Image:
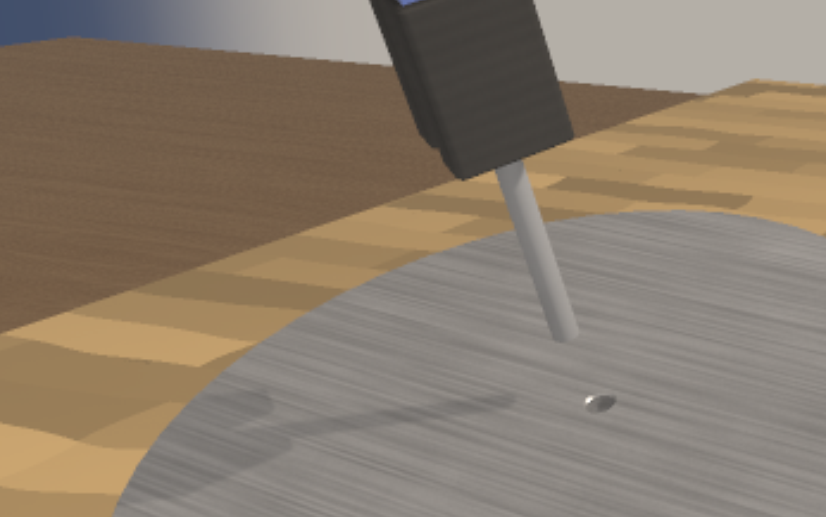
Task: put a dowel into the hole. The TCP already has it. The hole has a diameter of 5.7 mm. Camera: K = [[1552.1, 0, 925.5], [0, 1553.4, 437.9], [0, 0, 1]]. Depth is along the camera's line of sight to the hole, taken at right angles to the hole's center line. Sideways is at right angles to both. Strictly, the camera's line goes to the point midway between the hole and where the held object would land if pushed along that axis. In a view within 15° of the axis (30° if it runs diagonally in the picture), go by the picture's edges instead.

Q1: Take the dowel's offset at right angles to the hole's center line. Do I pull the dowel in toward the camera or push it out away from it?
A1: Pull it in toward the camera, 6 mm.

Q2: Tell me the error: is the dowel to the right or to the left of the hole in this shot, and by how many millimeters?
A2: To the left, 2 millimeters
